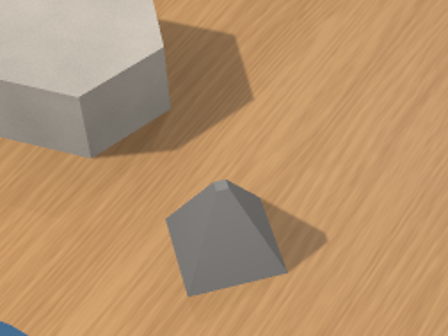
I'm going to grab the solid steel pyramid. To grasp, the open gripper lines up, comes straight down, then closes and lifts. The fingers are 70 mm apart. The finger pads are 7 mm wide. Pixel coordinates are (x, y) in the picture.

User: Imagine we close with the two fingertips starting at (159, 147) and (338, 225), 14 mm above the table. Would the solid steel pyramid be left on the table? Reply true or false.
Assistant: true
